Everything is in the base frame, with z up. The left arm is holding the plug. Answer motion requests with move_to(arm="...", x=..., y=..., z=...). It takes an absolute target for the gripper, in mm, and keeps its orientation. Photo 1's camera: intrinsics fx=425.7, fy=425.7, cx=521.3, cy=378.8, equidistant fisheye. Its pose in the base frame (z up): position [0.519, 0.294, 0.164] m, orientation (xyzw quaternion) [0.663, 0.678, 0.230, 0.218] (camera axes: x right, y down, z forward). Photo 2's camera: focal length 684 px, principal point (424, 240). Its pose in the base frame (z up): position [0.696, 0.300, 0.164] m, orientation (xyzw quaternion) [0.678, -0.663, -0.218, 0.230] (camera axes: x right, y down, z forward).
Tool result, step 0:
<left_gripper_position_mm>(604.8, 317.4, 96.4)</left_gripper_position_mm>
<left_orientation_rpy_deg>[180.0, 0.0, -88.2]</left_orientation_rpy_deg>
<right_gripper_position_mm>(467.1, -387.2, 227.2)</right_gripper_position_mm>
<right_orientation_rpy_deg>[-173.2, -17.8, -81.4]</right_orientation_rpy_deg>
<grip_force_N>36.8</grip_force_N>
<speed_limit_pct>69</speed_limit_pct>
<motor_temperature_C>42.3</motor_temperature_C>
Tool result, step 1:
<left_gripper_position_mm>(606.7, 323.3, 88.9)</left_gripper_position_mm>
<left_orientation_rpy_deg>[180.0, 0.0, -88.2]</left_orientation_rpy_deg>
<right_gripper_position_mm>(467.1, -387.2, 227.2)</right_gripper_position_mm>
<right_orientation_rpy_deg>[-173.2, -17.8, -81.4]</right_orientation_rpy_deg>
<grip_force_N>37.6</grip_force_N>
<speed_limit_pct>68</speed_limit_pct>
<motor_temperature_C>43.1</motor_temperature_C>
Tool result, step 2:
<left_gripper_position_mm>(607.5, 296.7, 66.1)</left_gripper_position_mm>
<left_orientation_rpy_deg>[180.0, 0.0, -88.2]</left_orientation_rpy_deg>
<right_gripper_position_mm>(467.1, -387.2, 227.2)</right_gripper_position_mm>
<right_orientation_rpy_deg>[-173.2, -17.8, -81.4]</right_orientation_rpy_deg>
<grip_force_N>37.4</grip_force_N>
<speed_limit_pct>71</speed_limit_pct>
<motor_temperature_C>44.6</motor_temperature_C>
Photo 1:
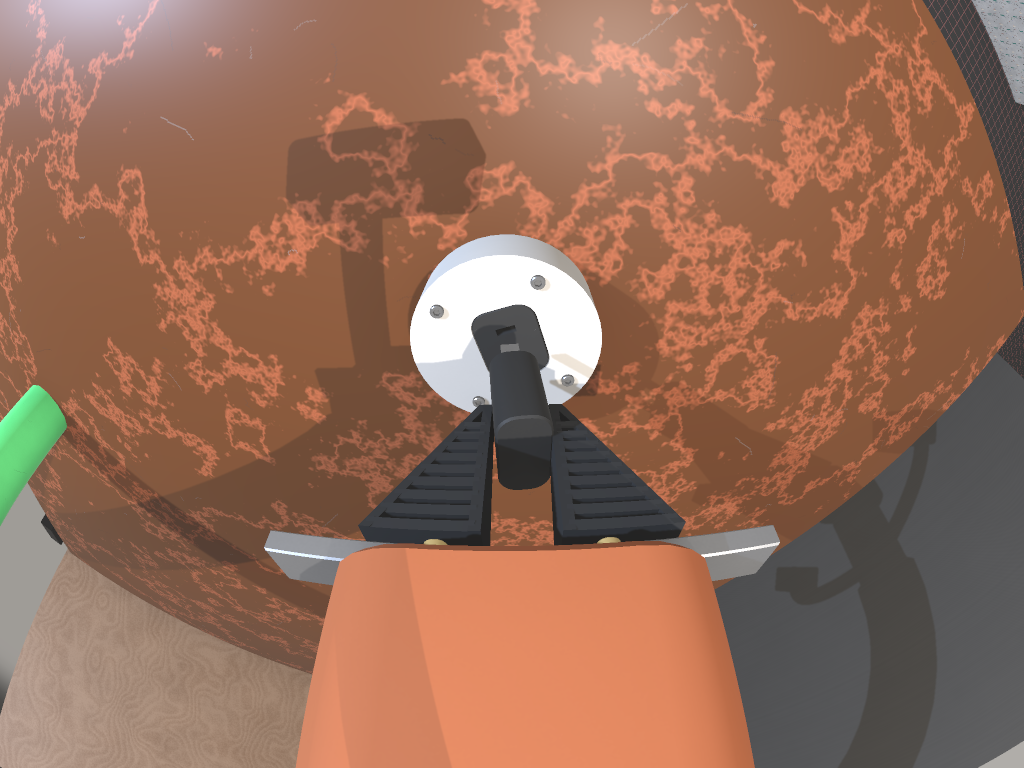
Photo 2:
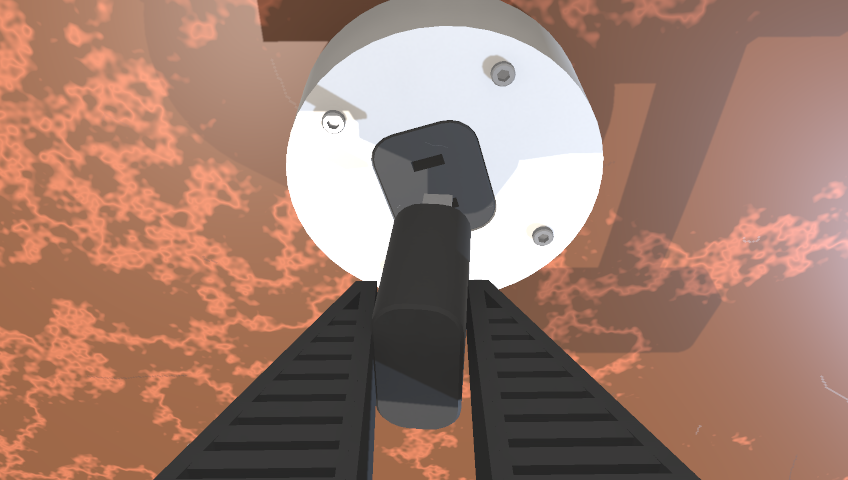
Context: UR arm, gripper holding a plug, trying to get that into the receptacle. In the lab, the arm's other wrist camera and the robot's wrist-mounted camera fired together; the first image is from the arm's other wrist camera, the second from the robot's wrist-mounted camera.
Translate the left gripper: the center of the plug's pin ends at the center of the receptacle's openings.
move_to(arm="left", x=608.8, y=297.1, z=53.3)

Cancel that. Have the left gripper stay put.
move_to(arm="left", x=607.5, y=296.7, z=66.1)
